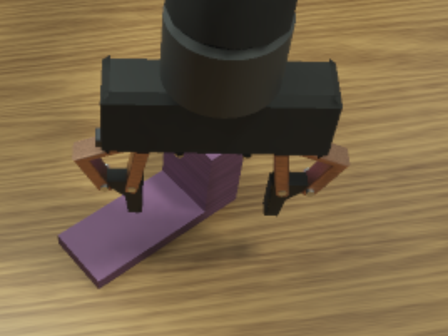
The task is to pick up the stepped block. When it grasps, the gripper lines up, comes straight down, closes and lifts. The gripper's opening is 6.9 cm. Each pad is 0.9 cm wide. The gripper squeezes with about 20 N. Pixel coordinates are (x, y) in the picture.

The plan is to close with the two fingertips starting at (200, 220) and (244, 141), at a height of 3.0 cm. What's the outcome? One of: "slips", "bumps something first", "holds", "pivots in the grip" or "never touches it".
slips
